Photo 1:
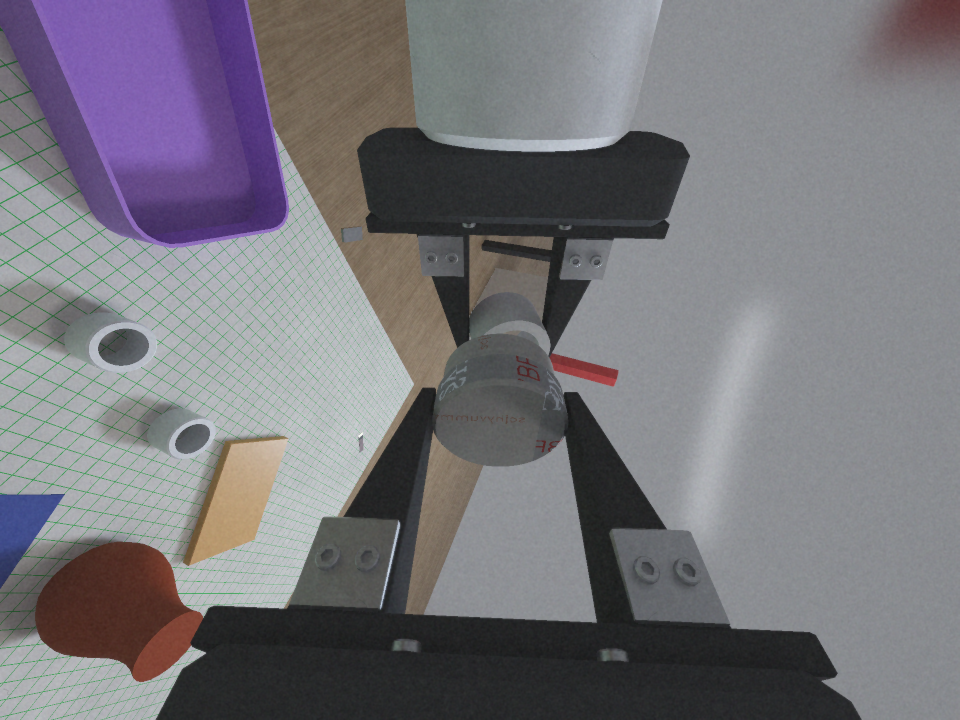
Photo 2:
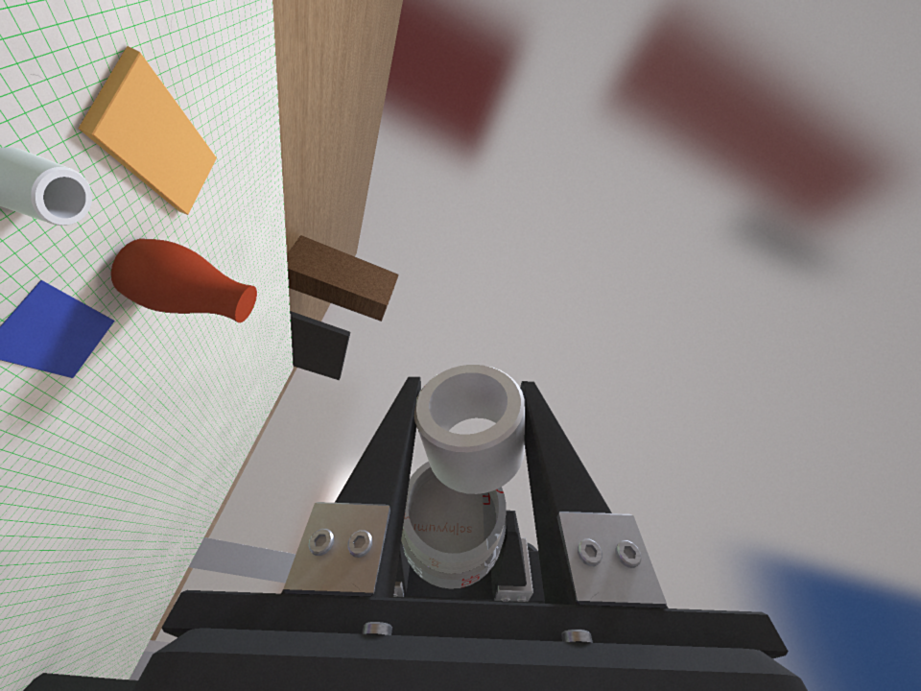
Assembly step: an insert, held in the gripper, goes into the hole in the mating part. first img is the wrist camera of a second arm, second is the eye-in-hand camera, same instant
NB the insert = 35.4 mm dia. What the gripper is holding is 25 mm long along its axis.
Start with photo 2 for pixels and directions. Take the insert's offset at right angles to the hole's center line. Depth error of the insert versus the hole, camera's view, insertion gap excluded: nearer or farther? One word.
farther
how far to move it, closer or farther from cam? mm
closer, 9.1 mm
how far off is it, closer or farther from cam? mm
farther, 9.1 mm
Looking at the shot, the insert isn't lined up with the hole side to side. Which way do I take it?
Left
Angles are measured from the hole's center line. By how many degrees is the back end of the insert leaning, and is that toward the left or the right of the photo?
9°, toward the left.
